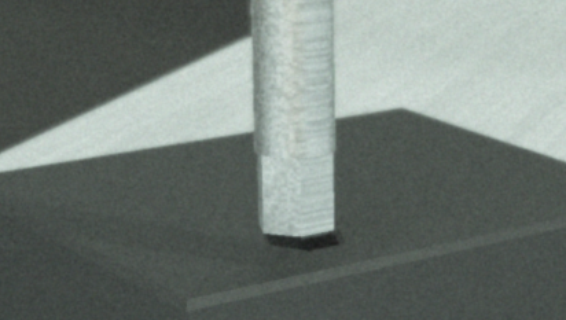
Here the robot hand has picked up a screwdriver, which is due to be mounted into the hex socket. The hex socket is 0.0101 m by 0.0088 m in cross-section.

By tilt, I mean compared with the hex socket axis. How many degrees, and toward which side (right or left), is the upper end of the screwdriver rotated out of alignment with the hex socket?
3° to the left
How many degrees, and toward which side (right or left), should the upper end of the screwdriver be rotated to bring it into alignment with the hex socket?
3° to the right
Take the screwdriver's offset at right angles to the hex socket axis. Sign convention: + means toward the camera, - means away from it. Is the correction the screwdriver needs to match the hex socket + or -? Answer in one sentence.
The correction is -.
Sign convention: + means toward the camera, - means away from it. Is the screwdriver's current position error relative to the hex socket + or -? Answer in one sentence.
The error is +.
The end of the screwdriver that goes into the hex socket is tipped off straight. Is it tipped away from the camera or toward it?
toward
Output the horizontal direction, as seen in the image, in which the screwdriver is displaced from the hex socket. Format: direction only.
left
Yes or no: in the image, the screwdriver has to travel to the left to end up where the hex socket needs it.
No
